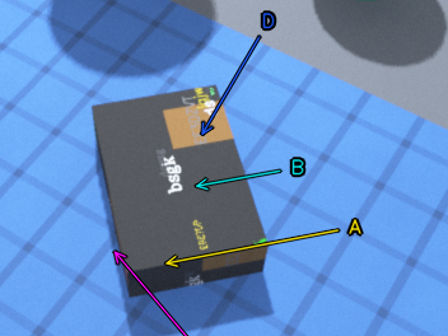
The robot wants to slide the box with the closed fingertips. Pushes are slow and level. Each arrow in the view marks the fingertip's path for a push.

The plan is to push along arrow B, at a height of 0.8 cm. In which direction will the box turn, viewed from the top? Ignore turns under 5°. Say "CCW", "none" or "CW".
none
